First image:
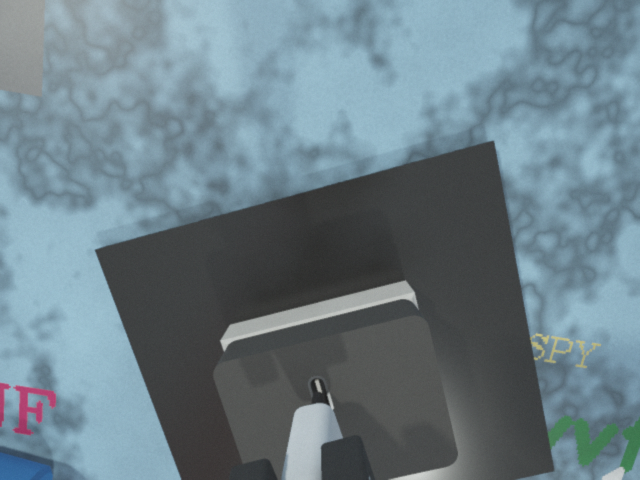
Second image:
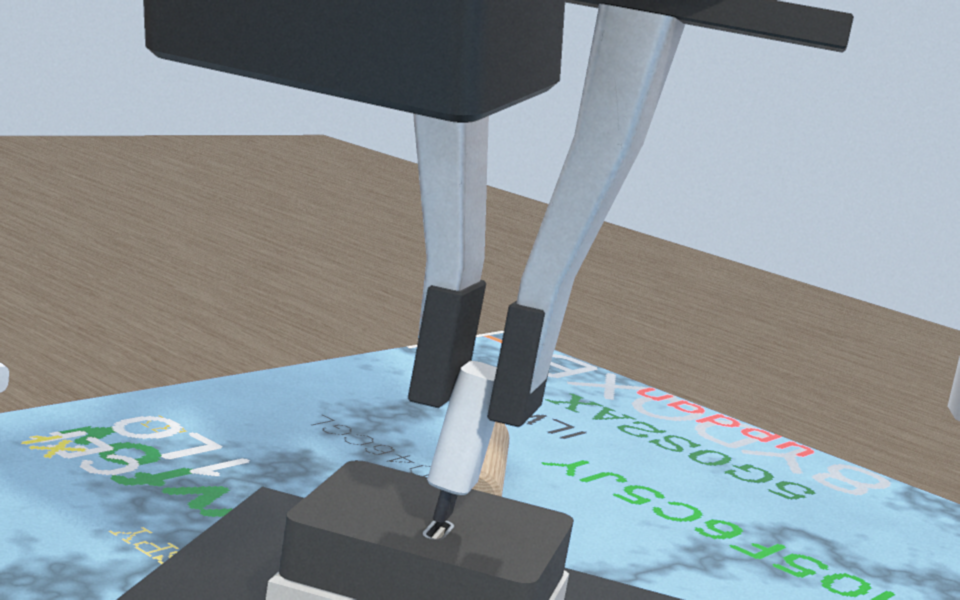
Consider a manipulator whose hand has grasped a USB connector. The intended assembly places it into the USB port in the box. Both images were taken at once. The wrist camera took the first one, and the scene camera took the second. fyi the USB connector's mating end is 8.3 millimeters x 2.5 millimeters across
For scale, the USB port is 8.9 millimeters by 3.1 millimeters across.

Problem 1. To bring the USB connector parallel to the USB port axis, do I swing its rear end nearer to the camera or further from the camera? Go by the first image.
nearer
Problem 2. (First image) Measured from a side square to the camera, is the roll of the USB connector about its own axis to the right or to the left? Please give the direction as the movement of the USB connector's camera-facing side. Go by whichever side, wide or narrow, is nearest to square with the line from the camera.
left
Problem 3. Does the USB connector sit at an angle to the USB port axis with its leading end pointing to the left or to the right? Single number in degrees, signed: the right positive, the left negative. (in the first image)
+4
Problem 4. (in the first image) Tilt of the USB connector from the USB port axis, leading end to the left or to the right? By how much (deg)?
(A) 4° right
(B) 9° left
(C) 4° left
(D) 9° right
A
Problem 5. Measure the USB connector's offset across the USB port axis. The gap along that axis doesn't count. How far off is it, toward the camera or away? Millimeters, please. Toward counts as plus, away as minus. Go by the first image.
-1.3 mm
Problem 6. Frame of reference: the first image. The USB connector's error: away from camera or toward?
Away from the camera.
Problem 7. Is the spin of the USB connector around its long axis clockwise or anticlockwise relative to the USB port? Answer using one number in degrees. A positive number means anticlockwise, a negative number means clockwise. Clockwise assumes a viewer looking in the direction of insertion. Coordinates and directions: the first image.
+2
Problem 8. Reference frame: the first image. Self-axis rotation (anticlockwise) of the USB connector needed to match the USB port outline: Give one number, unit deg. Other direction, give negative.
-2
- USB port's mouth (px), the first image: [320, 395]
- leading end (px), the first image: [322, 406]
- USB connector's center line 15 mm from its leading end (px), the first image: [316, 459]
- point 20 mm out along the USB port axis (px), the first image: [319, 457]
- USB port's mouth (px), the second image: [438, 529]
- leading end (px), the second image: [442, 516]
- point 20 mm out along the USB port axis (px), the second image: [455, 430]
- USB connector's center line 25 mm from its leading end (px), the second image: [477, 392]
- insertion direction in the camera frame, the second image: [-0.16, 0.96, 0.24]
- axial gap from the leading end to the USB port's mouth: 2.2 mm
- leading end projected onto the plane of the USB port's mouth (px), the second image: [440, 527]
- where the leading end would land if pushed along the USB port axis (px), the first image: [322, 401]
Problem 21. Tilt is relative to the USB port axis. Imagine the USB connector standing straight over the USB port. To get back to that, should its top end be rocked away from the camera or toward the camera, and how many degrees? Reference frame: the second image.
Toward the camera, 3 degrees.
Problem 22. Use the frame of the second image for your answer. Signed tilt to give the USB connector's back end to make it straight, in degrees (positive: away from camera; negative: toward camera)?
-3°
